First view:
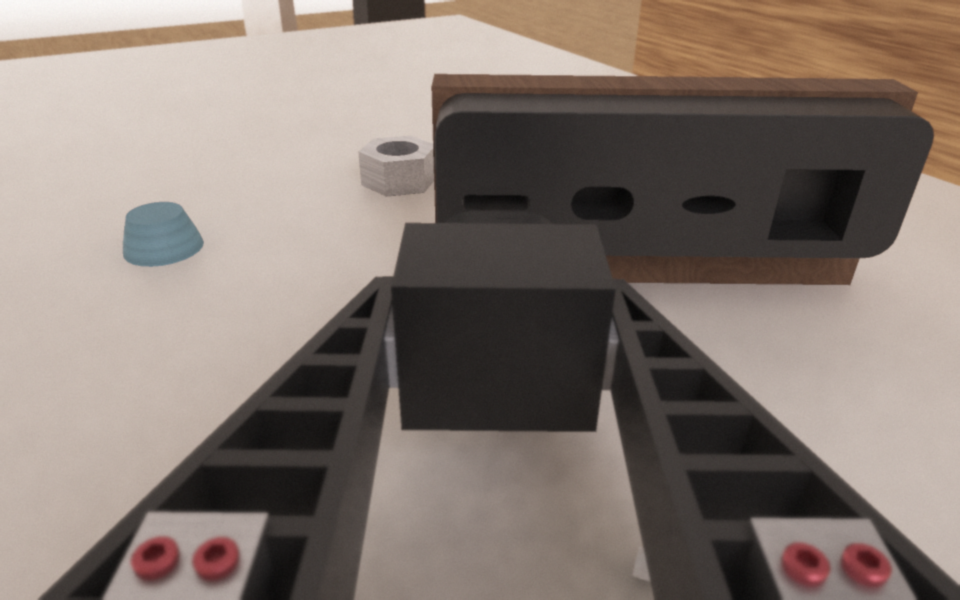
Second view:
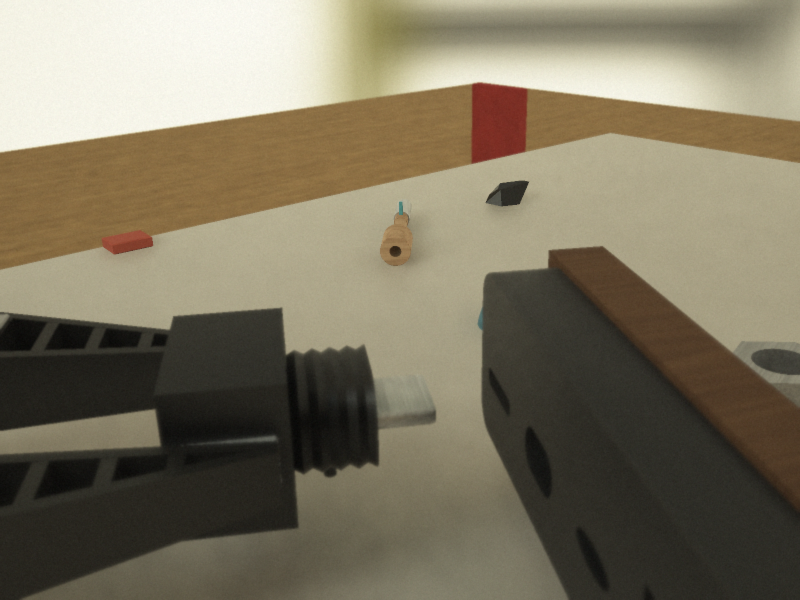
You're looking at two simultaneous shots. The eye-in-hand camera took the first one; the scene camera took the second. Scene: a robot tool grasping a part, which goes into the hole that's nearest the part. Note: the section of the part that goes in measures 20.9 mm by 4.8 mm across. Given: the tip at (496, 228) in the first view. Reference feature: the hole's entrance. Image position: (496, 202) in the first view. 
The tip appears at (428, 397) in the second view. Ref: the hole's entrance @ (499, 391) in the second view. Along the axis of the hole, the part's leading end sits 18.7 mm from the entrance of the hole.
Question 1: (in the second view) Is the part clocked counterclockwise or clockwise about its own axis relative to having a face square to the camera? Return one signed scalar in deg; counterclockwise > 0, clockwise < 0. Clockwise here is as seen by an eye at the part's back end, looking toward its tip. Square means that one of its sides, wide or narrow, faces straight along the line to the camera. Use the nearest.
-29

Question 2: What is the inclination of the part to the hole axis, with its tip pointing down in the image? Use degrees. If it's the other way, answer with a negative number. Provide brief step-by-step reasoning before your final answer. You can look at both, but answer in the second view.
Tip at (428, 397)
50 mm back along its center line: (233, 416)
If it were straight, that would be at (233, 416)
The difference has a component of 0.1 px up in the image
At about 4.01 px/mm, that's 0.1 / 4.01 = 0.0 mm
Its back end leans asin(0.0 / 50) = 0° that way
Answer: 0

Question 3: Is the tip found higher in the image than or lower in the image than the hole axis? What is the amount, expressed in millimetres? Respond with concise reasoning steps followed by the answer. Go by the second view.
Tip at (428, 397), hole at (499, 391)
Gap along the axis ≈ 18.7 mm
Pushed straight in, it lands at (499, 391)
Its miss has a component of 0.4 px up in the image
Scale that way ≈ 3.84 px/mm
Offset = 0.4 / 3.84 = 0.1 mm
Answer: higher, 0.1 mm
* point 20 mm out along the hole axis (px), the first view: (497, 231)
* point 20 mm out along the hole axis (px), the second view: (423, 398)
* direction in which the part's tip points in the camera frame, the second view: [0.99, -0.08, 0.13]
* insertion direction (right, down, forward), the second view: [0.99, -0.08, 0.13]
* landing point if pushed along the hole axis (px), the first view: (496, 202)

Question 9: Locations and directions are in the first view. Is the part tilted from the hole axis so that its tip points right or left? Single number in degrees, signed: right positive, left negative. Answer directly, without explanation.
0
